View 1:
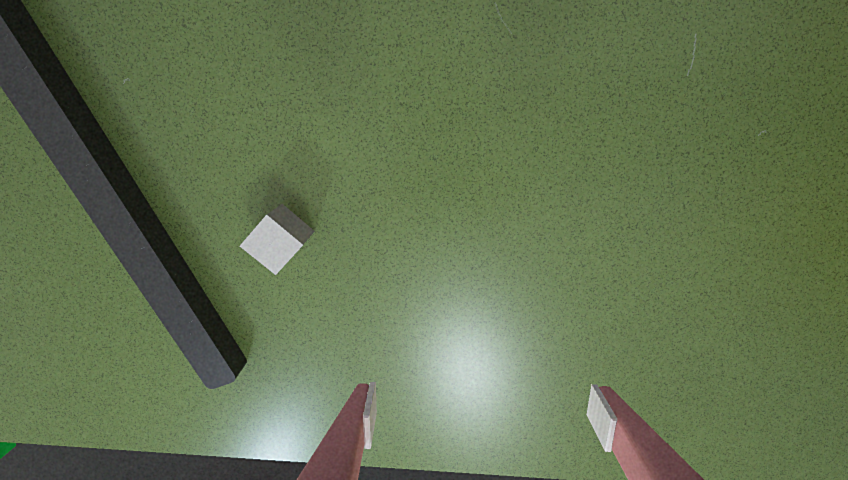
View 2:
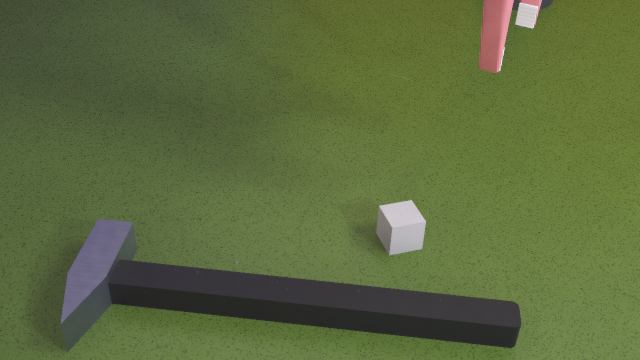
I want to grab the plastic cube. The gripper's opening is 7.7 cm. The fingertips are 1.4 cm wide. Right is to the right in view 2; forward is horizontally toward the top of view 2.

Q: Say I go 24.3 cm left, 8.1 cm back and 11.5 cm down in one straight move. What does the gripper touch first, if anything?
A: The hammer
